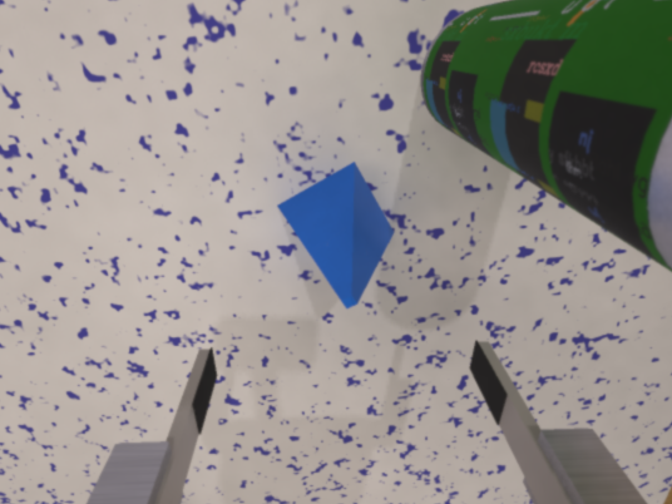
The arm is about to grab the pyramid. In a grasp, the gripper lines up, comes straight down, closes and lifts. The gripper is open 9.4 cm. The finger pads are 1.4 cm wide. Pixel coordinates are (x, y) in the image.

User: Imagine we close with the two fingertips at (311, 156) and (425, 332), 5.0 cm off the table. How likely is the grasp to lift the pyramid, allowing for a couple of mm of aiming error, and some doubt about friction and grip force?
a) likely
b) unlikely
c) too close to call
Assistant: c
